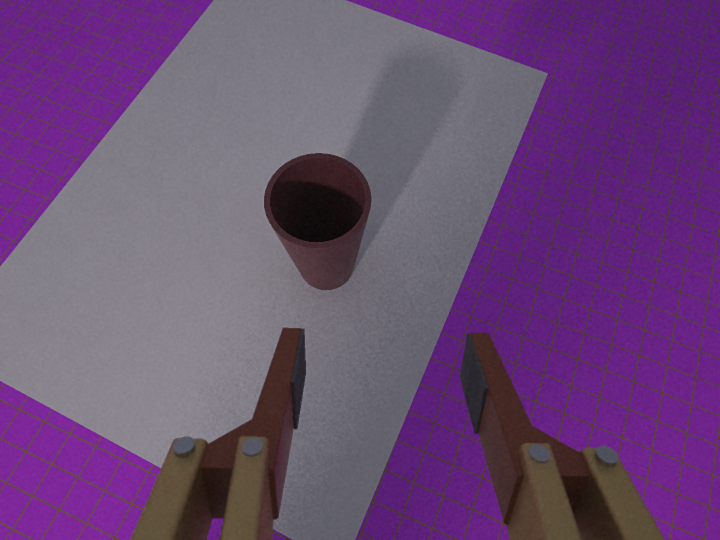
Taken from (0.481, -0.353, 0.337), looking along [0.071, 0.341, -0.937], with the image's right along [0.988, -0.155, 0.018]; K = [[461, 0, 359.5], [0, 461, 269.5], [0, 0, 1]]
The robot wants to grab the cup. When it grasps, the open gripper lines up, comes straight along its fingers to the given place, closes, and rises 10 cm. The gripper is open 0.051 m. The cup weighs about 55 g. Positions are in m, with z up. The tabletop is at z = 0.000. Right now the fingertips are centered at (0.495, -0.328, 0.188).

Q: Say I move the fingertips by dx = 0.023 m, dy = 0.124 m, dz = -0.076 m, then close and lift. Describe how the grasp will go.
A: The fingers miss it, and close on air.
